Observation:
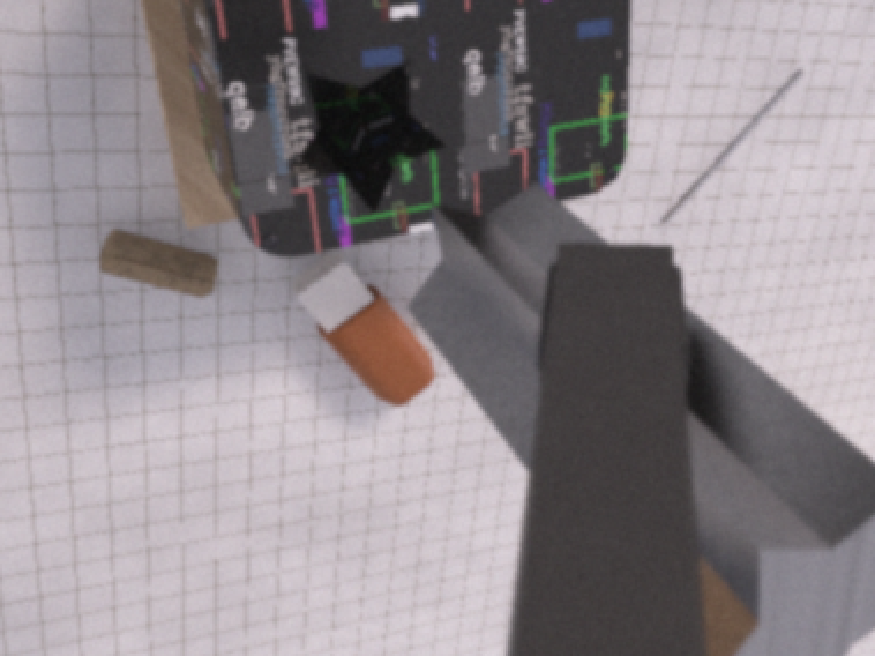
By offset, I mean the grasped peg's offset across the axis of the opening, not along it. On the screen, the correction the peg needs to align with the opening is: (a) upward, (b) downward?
(b) downward
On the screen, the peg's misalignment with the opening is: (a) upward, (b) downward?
(a) upward
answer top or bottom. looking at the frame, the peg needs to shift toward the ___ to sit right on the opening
bottom
